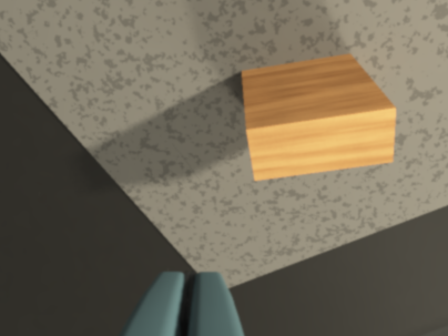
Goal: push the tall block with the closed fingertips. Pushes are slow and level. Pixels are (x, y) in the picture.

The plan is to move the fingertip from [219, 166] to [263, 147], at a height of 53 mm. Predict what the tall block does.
It slides along with almost no turn.
